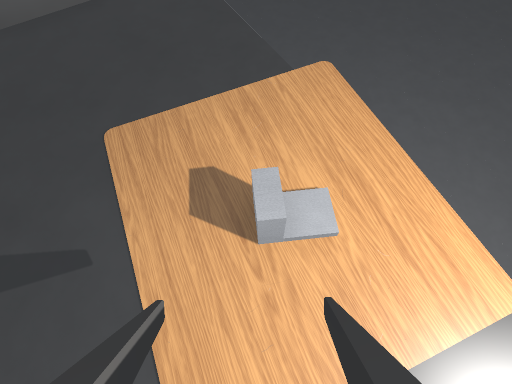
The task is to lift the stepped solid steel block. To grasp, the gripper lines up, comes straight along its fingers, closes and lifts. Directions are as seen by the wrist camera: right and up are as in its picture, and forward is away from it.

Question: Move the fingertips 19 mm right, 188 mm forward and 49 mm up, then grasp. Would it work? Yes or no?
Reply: Yes

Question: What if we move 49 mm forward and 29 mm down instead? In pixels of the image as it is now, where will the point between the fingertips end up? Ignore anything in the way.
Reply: (246, 322)

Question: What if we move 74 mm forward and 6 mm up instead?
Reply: (247, 263)

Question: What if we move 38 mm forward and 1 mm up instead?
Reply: (246, 283)

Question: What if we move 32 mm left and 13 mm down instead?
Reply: (183, 332)

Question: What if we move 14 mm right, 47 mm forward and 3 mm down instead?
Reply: (266, 285)

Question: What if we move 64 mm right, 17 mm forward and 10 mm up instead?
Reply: (355, 279)

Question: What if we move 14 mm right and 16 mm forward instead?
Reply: (269, 296)
